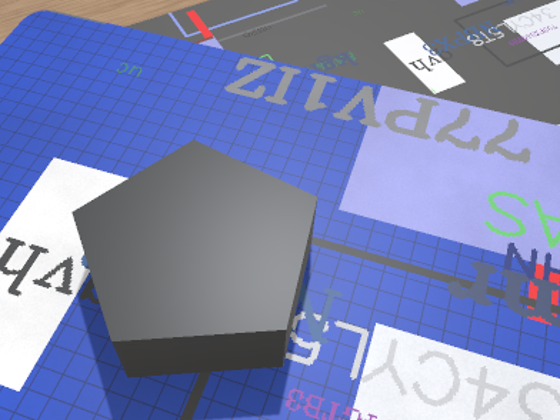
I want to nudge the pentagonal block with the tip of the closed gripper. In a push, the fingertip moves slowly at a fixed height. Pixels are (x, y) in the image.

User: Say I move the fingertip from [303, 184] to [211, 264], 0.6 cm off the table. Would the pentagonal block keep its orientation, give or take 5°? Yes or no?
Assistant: Yes
